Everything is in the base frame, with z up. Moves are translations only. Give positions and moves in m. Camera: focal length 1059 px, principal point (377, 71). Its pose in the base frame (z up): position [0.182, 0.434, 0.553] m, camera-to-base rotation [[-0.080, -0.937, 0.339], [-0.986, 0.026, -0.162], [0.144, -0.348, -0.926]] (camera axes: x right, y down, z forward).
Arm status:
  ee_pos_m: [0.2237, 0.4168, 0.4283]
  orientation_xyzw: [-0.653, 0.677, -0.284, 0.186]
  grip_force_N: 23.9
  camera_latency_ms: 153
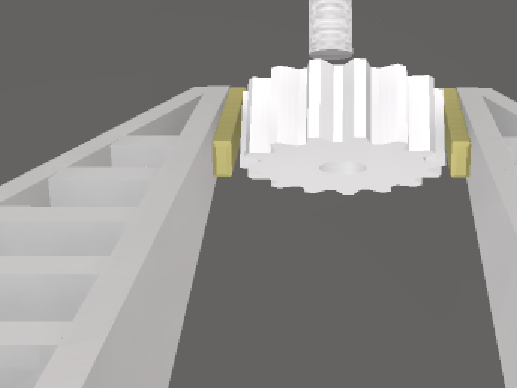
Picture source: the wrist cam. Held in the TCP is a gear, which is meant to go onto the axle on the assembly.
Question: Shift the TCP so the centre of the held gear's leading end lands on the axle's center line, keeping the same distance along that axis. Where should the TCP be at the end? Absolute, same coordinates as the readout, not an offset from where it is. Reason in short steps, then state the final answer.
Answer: Now at [0.2237, 0.4168, 0.4283]
Move by [-0.0001, 0.0016, 0.0011]
x: 0.2237 - 0.0001 = 0.2236
y: 0.4168 + 0.0016 = 0.4184
z: 0.4283 + 0.0011 = 0.4294
=> [0.2236, 0.4184, 0.4294]
